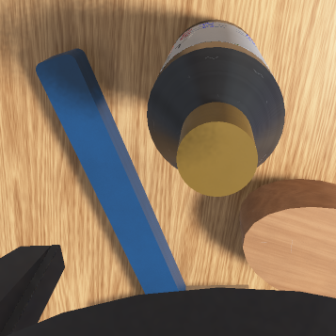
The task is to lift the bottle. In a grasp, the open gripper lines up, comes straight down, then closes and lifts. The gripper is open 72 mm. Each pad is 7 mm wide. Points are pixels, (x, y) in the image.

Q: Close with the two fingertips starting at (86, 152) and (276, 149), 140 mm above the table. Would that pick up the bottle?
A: Yes.
